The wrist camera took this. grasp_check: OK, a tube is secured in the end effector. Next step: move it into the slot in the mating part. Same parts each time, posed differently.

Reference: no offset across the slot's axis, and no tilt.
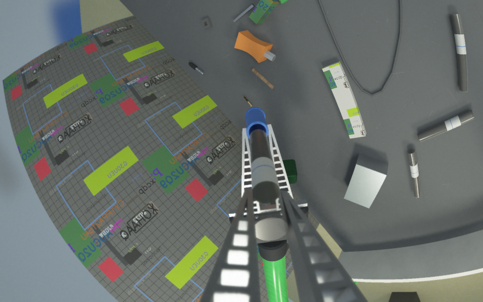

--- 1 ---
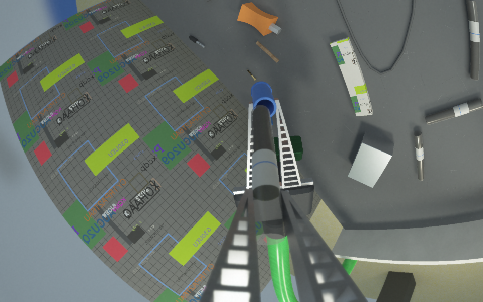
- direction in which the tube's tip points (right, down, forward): [0.03, -0.68, 0.73]

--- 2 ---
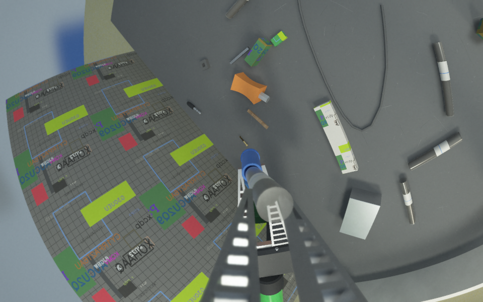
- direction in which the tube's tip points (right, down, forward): [-0.02, 0.00, 1.00]

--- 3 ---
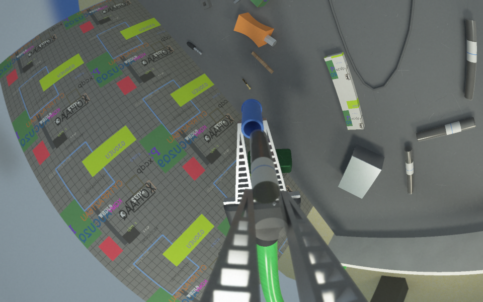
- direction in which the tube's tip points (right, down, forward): [0.02, -0.44, 0.90]
